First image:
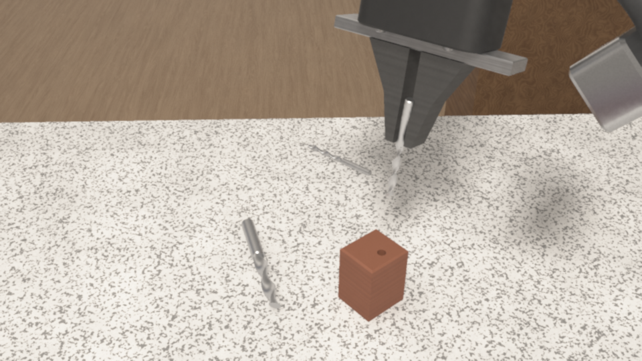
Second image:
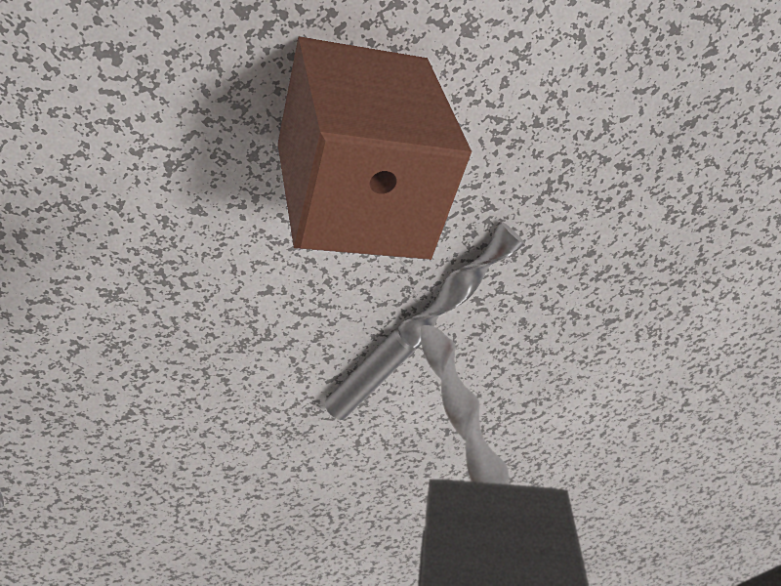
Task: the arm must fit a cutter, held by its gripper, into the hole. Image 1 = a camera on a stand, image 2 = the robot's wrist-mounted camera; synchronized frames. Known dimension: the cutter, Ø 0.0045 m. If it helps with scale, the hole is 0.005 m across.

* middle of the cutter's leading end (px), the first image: (389, 194)
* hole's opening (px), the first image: (381, 252)
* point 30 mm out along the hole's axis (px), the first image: (385, 208)
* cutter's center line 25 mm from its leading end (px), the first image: (397, 156)
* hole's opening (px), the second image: (383, 182)
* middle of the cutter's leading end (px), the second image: (433, 333)
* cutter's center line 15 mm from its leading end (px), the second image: (462, 406)
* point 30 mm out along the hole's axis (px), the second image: (418, 296)
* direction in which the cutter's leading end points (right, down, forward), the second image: [-0.20, -0.58, 0.79]
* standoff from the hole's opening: 39.5 mm
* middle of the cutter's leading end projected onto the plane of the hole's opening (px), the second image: (383, 174)
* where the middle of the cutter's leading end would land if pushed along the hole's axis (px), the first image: (384, 253)

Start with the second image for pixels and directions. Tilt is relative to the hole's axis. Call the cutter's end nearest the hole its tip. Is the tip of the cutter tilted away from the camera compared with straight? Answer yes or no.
yes

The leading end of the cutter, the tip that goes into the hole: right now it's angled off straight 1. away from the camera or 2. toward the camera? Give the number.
1

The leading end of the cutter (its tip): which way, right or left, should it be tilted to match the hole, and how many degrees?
Right, 3°

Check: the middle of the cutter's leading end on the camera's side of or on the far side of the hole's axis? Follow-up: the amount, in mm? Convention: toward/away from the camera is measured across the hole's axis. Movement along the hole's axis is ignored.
1.6 mm to the camera's side

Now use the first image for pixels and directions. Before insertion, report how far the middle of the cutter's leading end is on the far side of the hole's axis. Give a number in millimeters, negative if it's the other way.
-0.8

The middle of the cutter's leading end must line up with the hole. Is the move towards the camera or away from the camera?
away

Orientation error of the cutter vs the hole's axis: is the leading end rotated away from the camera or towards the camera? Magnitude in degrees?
4° away

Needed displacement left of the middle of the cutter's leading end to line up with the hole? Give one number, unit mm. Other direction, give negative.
1.5

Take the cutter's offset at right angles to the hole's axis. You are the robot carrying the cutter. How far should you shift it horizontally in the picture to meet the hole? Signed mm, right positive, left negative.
-1.5 mm
